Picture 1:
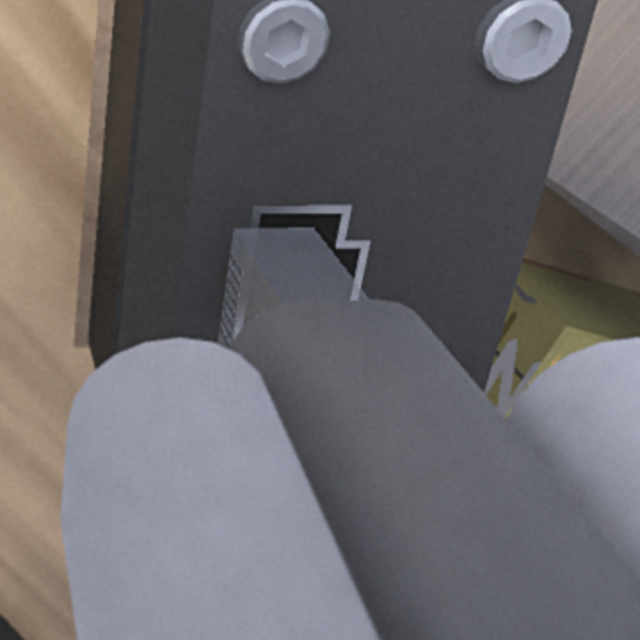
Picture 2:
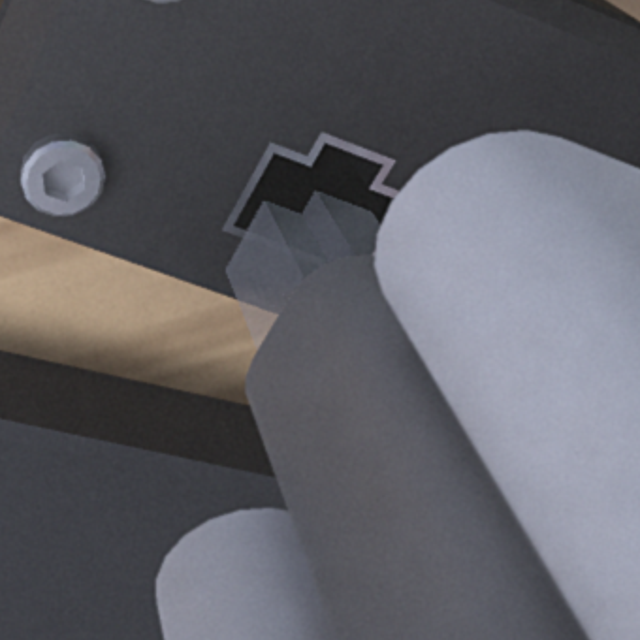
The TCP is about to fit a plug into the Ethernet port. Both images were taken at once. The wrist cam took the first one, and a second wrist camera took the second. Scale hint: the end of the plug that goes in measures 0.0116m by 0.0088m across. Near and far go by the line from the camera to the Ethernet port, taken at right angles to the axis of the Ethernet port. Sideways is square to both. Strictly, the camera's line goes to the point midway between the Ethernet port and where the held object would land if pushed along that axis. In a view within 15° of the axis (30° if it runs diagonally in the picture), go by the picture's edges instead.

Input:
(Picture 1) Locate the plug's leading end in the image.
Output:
(262, 289)
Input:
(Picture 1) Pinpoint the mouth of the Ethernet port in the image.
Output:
(290, 276)
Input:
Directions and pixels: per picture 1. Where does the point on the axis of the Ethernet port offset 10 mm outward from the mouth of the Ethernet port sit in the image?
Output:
(325, 333)
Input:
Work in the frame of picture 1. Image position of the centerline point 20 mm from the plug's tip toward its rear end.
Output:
(342, 418)
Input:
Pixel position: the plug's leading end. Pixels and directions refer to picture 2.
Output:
(308, 257)
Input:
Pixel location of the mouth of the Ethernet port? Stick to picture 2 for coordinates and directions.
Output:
(318, 213)
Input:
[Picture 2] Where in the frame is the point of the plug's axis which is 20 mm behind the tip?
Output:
(380, 393)
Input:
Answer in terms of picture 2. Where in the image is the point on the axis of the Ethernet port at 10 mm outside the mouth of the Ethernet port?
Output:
(352, 273)
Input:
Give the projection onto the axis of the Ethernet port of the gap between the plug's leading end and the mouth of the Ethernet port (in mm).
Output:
2.3
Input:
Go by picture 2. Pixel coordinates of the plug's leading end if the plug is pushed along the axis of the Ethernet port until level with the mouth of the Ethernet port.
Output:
(301, 244)
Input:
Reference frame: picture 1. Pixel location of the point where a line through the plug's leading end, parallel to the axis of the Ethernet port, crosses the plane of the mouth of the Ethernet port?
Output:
(255, 277)
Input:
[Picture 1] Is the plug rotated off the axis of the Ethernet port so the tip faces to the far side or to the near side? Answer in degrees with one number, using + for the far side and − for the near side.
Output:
0.2
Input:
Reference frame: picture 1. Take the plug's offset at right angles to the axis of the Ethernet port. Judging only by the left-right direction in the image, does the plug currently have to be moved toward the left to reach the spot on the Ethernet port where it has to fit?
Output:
No
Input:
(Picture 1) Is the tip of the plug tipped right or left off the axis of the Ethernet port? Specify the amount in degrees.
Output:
1.4 degrees left
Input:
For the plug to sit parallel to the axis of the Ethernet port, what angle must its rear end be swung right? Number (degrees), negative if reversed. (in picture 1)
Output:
-1.4
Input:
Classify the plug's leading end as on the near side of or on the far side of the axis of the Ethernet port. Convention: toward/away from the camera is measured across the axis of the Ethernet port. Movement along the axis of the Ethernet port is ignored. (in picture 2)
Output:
far side
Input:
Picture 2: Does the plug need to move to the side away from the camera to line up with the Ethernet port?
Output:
No
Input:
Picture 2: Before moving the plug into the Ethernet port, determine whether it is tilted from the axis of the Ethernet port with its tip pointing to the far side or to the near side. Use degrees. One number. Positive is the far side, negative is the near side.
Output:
1.4
